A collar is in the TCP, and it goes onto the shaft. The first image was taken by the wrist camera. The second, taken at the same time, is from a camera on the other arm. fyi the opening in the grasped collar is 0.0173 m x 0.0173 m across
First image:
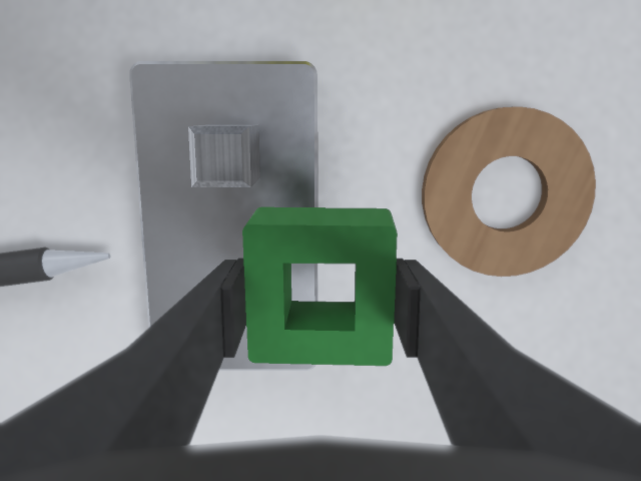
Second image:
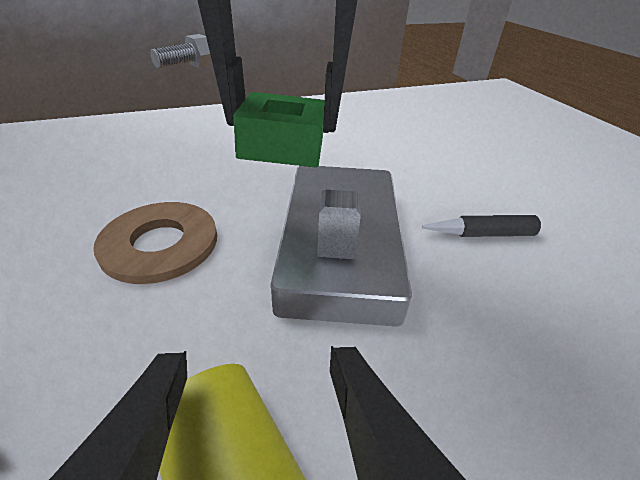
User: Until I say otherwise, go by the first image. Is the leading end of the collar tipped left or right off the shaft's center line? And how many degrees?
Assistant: 2.8 deg right
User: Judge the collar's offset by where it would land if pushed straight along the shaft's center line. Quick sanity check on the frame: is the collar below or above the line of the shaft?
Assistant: Below
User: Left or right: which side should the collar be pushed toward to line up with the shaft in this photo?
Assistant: left
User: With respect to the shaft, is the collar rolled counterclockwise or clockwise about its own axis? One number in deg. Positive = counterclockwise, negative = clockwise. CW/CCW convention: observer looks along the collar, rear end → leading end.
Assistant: 0.0
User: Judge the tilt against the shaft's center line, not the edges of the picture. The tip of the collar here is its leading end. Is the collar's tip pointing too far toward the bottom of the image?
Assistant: No
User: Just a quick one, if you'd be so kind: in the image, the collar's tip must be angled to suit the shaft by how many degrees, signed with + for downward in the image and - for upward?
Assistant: +3.6°
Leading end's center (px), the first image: (323,271)
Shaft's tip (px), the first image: (218,157)
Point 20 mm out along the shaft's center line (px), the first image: (203,164)
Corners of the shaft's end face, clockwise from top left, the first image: (194,134), (241,134), (242,181), (196,181)
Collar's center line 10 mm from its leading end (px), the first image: (321,285)
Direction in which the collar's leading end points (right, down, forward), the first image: [0.05, -0.29, 0.96]
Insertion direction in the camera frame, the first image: [0.00, -0.22, 0.97]
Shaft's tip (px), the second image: (340,198)
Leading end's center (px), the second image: (282,146)
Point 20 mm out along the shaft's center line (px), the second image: (344,154)
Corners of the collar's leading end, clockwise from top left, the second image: (252,129), (323,136), (318,168), (234,158)
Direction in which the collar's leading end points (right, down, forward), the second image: [-0.09, 0.79, 0.60]
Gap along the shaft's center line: 6.3 mm
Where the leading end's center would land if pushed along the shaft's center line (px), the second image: (283,159)
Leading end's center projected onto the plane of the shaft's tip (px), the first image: (322,265)
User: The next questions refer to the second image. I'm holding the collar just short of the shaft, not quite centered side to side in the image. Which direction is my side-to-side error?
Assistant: Leftward.
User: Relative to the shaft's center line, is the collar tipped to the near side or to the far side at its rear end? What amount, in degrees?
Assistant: 3.4 deg to the far side
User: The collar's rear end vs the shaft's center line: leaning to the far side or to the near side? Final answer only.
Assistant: Far side
